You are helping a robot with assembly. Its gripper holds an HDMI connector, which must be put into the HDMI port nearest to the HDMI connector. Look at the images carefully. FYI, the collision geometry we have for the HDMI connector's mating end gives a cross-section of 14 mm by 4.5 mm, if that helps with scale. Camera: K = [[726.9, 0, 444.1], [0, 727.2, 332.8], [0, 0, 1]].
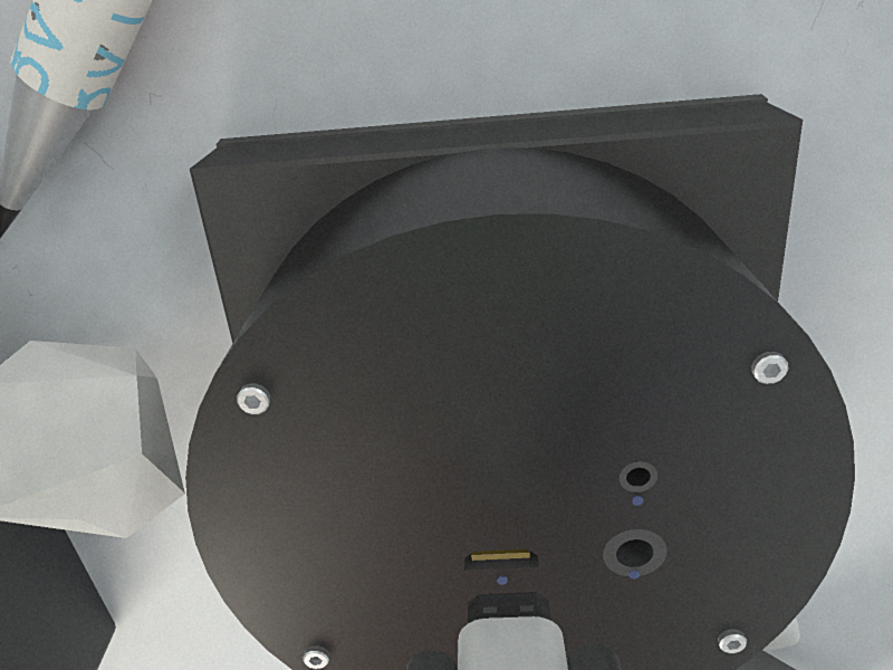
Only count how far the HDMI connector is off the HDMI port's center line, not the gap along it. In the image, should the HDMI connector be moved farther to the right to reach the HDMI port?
No
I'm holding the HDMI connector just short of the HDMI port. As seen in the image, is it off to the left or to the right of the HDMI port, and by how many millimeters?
To the right, 0.8 mm
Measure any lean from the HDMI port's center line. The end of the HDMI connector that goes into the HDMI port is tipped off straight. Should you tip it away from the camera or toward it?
toward
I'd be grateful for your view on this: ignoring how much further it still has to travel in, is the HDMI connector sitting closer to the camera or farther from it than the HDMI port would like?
closer
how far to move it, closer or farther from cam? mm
farther, 3.4 mm
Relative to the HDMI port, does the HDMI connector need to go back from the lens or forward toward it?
Back from the lens, 3.4 mm.
